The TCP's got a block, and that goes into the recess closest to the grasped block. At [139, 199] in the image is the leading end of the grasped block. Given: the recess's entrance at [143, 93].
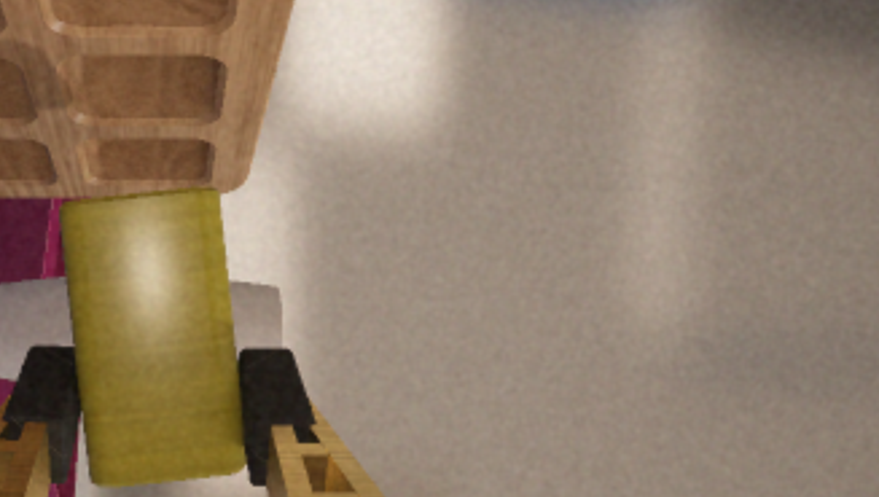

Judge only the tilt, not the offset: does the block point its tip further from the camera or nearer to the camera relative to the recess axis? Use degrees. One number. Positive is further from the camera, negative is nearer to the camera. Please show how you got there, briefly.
If it were straight, the block would be seen about 71° from end-on
It's seen about 85° from end-on
Its back end leans 85 - 71 = 14° further from the camera, so its tip points nearer to the camera
So: -14
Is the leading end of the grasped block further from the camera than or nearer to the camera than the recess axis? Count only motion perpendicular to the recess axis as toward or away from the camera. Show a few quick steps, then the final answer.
Tip at [139, 199], recess at [143, 93]
Gap along the axis ≈ 17.3 mm
Pushed straight in, it lands at [141, 87]
Its miss has a component of 6.0 px nearer to the camera
Scale that way ≈ 3.03 px/mm
Offset = 6.0 / 3.03 = 2.0 mm
So: nearer
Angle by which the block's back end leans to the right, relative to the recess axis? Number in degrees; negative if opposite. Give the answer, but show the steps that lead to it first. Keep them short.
Tip at [139, 199]
30 mm back along its center line: [162, 414]
If it were straight, that would be at [135, 417]
The difference has a component of 28.0 px to the right
At about 7.4 px/mm, that's 28.0 / 7.4 = 3.8 mm
Its back end leans asin(3.8 / 30) = 7° that way, so its tip points to the left
So: 7
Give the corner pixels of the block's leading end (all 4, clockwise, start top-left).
[61, 201], [214, 184], [205, 197], [75, 212]
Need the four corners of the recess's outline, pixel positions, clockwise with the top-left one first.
[61, 58], [221, 59], [213, 124], [76, 123]
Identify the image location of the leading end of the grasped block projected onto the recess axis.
[140, 204]
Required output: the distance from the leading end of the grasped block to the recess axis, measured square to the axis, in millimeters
2.0
